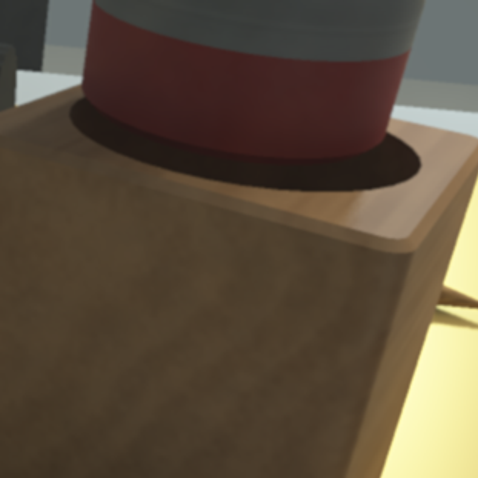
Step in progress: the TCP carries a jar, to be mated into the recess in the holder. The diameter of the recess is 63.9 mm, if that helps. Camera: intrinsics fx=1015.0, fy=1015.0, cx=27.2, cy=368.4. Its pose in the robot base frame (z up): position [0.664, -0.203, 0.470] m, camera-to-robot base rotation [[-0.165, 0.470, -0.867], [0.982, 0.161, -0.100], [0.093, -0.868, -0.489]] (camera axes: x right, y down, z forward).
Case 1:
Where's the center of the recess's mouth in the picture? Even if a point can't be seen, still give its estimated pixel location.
(241, 131)
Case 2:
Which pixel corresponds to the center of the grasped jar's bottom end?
(229, 113)
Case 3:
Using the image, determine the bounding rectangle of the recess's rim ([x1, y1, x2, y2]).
[70, 85, 421, 191]
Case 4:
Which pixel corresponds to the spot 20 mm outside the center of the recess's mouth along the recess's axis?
(264, 18)
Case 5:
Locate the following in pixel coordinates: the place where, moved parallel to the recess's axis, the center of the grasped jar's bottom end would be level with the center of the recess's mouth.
(227, 120)
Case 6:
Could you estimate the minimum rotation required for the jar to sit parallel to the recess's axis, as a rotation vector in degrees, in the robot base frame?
[1, -2, 0]
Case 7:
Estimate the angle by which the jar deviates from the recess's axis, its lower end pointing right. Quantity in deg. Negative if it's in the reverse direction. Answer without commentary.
-1.1
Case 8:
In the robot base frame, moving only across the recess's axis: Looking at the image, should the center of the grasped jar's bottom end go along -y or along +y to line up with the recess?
+y
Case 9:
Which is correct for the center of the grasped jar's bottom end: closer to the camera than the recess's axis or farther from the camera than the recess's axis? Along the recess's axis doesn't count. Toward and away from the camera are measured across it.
Farther
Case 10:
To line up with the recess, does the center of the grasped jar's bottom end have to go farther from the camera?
No
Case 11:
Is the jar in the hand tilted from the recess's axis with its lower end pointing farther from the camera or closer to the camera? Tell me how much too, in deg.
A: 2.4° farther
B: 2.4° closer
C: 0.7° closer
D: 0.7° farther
A
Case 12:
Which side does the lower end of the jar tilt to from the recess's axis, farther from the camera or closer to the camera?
Farther
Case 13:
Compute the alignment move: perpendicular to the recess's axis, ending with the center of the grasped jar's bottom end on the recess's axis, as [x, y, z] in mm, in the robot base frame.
[6.6, 2.6, 0.0]
